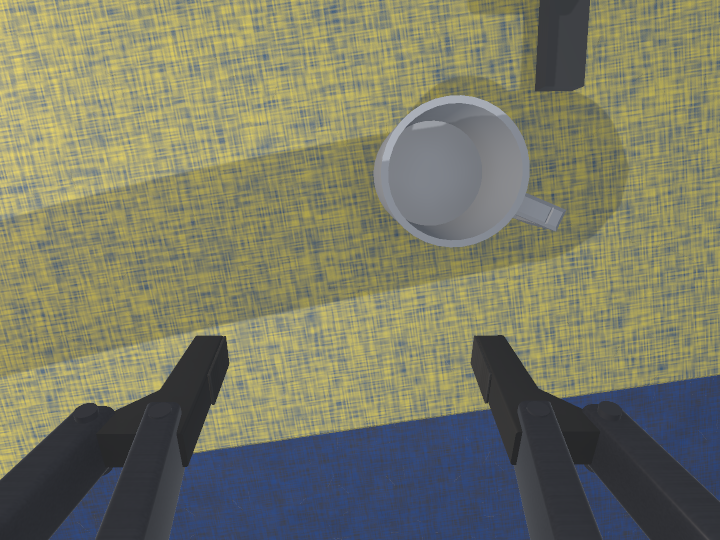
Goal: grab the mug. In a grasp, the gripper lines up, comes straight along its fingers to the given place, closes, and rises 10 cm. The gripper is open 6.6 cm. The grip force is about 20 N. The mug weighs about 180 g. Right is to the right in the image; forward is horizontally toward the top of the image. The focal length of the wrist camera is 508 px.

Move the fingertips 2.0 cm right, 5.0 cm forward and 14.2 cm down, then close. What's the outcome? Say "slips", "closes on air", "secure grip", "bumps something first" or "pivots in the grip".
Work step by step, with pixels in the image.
Open fingertips: [324, 169] and [449, 170]
Their height above the table: 5.4 cm
Way in: clear.
The fingers overlap it by 2.8 cm from their tips.
Width at the pads: 0.4 cm
Once gripped, the pads press on it head-on.
Weight: about 180 g
Center of mass: [449, 178]
The pads can hold that.
Answer: secure grip
